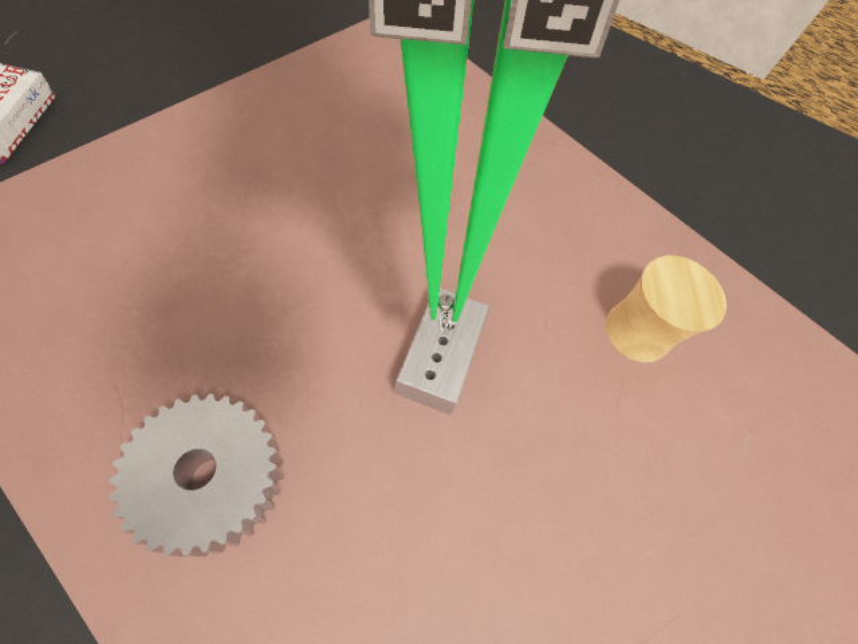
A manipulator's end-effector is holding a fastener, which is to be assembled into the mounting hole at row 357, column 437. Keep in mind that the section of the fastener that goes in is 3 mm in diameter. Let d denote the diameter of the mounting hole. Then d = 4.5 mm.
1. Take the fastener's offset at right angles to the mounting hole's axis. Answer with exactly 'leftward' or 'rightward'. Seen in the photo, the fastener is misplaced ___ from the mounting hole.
leftward
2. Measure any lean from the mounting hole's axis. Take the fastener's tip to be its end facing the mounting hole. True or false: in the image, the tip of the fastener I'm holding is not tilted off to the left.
True
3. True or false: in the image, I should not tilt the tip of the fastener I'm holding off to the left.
False
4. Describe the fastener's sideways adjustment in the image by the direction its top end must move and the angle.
Right, 5°
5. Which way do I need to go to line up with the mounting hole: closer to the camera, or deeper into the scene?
Deeper into the scene.
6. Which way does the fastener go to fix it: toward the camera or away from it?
Away from the camera, 2.8 mm.
